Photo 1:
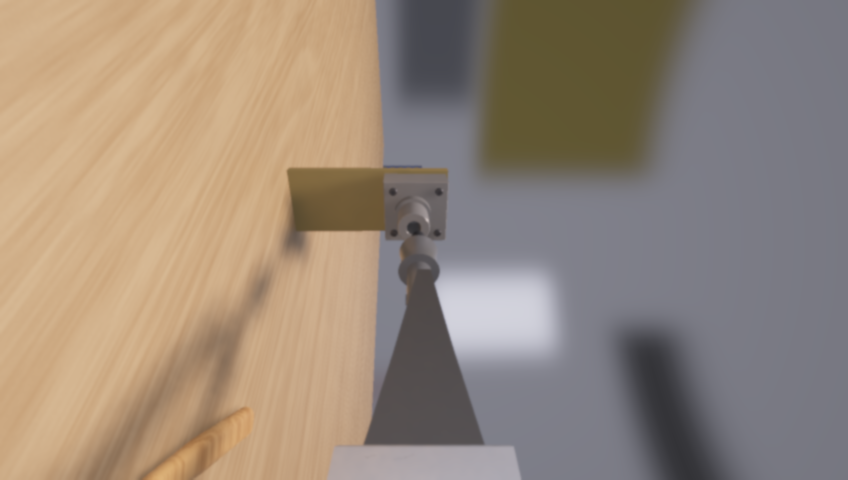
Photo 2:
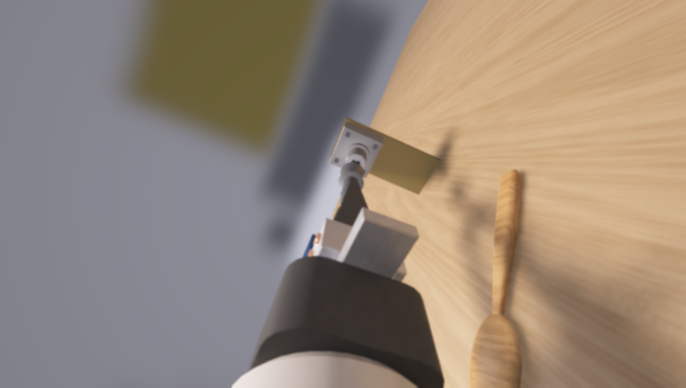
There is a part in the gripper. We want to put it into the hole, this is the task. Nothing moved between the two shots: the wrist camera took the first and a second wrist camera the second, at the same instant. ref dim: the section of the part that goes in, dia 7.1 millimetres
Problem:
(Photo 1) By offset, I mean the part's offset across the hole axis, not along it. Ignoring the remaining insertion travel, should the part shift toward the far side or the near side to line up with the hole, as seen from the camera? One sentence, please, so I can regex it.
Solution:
It should shift toward the near side.
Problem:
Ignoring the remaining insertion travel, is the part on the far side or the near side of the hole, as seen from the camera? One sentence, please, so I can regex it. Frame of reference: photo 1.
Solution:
It is on the far side.
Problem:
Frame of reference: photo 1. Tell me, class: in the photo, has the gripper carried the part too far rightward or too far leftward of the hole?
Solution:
It has carried it too far rightward.
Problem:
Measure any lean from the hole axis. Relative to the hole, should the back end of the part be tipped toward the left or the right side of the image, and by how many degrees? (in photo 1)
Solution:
Toward the right side, 2 degrees
